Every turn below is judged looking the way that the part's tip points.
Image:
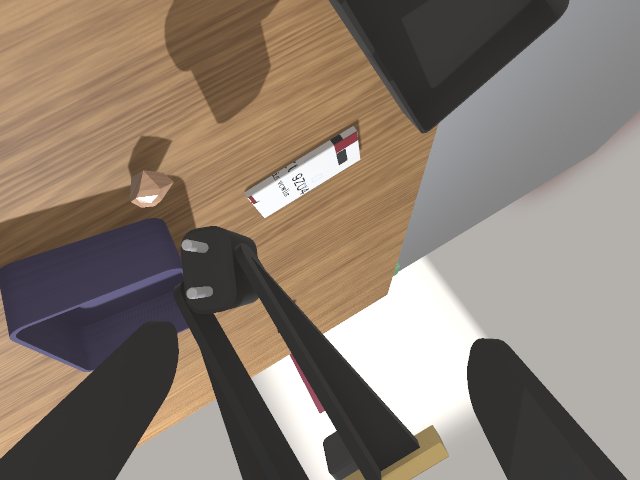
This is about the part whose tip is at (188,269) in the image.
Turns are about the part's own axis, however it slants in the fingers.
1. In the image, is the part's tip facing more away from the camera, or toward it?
toward

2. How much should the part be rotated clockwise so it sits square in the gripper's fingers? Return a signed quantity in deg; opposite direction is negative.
+24.1
